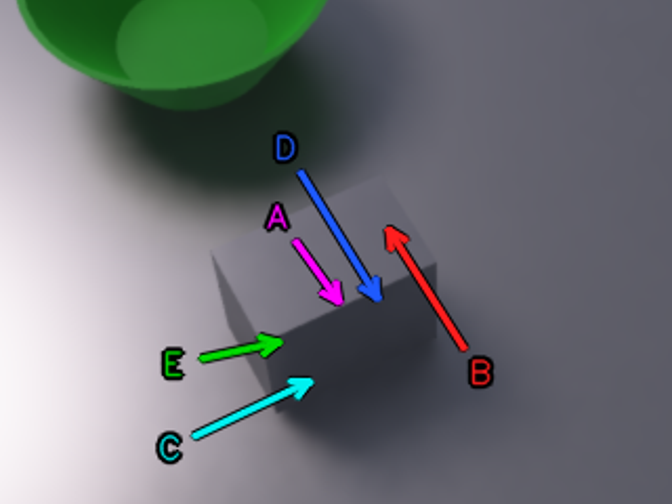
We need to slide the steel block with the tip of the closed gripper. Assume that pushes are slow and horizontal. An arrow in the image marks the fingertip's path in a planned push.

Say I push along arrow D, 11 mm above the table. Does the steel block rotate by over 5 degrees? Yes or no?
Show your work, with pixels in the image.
The push goes from (300, 172) to (377, 297).
In the image, it goes mostly down.
The center of mass is at (328, 295). Projected to the push's height, it's at (330, 318).
The push's line passes right of the center of mass.
Pushing down, right of the center of mass, turns it clockwise.
Answer: Yes
